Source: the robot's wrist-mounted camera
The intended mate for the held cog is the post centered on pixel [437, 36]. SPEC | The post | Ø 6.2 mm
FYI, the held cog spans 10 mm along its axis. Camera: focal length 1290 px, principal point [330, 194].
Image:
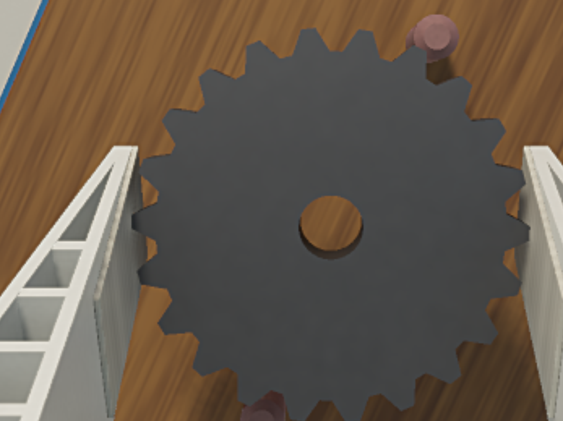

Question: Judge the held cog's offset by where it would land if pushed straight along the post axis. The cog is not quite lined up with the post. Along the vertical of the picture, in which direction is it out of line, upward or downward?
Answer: Downward
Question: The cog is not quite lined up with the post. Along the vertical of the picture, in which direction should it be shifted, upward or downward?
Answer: Upward
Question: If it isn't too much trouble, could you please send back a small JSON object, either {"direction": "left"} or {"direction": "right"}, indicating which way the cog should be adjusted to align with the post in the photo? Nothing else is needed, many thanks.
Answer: {"direction": "right"}
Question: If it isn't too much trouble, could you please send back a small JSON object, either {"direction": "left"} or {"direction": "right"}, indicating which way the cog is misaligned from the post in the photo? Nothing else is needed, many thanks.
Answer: {"direction": "left"}
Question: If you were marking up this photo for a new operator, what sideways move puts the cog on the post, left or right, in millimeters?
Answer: Right, 14.6 mm
